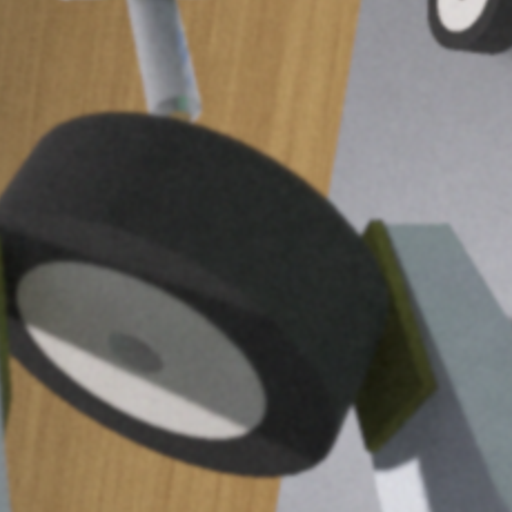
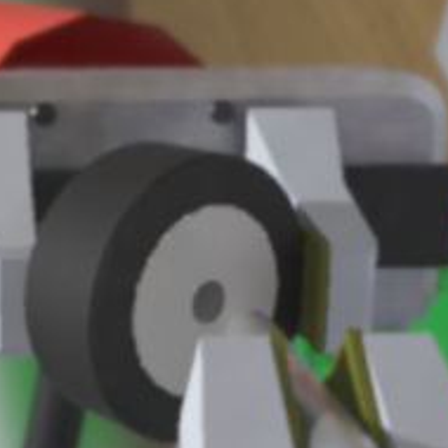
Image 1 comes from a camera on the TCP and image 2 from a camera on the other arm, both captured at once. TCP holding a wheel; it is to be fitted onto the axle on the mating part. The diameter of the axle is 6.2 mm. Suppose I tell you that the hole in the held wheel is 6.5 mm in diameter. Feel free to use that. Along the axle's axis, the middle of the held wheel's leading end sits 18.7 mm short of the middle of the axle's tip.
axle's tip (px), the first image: (177, 120)
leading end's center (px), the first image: (194, 245)
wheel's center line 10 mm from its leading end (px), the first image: (156, 314)
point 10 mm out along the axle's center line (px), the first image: (191, 188)
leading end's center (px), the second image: (208, 302)
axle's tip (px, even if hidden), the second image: (247, 331)
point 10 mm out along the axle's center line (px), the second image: (231, 309)
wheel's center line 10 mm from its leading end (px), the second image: (161, 287)
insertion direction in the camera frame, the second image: [0.01, 0.23, -0.97]
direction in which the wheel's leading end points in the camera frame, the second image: [0.57, 0.20, -0.80]
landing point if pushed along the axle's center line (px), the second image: (235, 341)
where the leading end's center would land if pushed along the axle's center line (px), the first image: (167, 113)
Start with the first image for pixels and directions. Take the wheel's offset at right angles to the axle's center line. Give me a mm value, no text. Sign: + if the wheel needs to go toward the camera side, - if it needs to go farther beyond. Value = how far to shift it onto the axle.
-1.8
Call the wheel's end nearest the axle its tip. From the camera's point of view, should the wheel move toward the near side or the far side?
Toward the far side.
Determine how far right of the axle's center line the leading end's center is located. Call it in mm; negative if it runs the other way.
-1.0
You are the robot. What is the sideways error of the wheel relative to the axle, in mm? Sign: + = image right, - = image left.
-1.0 mm
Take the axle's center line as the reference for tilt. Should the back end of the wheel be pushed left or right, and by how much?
Right, 32.2°
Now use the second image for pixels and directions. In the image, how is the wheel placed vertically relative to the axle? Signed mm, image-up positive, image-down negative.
-1.4 mm
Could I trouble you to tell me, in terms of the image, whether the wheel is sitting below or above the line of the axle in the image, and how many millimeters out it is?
Below, 1.4 mm
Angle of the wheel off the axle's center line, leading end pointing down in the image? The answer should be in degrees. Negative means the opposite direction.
0.5
